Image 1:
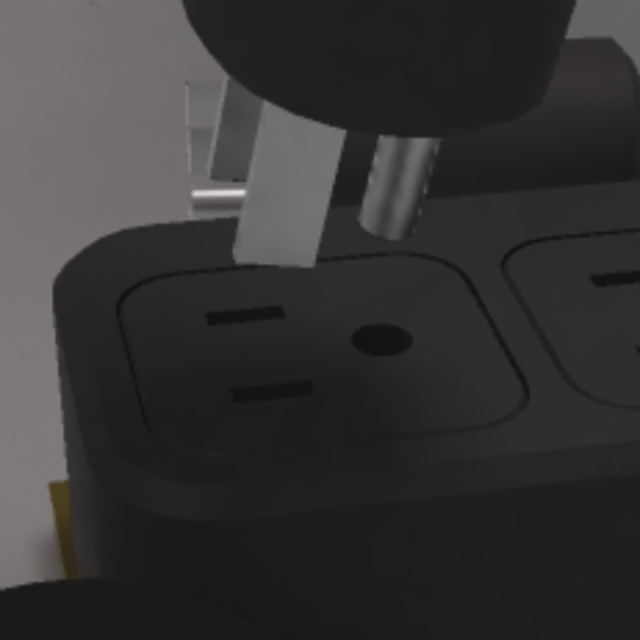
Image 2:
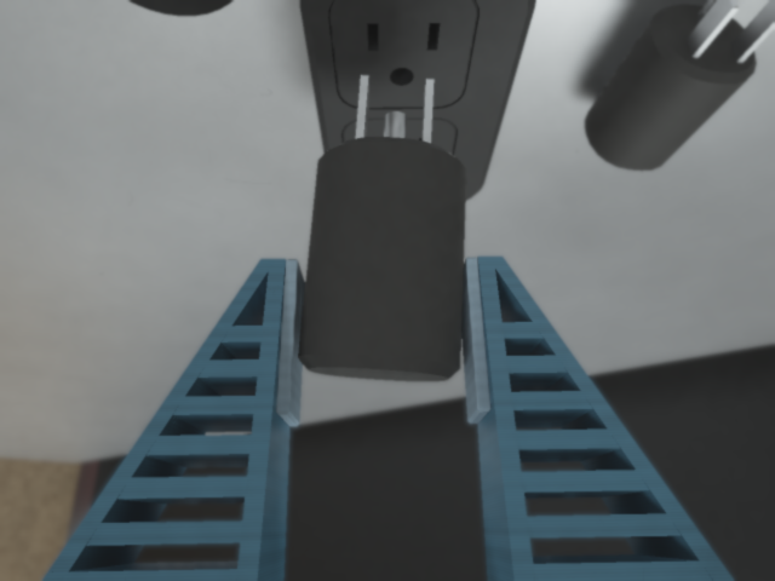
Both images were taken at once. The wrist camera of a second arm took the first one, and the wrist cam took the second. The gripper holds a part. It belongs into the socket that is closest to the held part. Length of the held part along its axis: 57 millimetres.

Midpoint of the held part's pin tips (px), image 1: (317, 224)
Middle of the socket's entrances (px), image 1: (316, 346)
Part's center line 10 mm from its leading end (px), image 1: (344, 114)
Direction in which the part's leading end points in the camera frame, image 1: [-0.19, 0.71, 0.68]
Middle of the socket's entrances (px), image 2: (402, 56)
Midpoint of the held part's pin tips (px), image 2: (396, 99)
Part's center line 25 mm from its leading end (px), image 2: (389, 212)
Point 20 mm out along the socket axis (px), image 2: (405, 129)
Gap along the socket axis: 13 mm
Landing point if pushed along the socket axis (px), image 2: (395, 55)
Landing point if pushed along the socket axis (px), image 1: (315, 356)
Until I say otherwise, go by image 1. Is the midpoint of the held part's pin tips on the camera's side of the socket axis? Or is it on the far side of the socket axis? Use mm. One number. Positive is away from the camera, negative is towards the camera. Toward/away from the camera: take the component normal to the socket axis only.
-2
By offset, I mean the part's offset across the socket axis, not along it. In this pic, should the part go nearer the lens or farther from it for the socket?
Farther
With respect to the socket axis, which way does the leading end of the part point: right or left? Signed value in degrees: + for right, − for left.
-11
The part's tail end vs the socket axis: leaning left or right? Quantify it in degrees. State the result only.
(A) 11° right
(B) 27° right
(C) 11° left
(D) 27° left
A
